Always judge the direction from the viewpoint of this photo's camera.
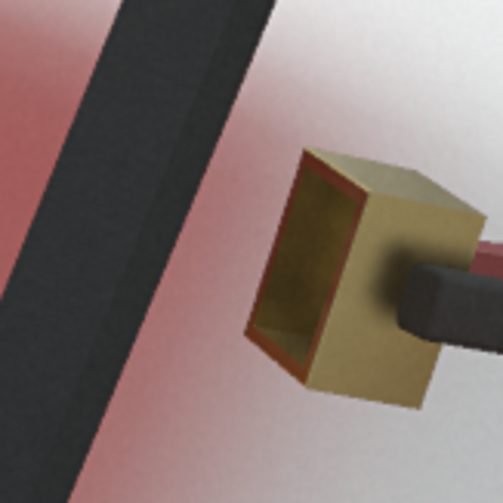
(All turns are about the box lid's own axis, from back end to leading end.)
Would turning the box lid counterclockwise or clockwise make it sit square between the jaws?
Counterclockwise

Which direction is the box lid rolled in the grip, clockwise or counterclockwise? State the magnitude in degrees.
Clockwise, 5°
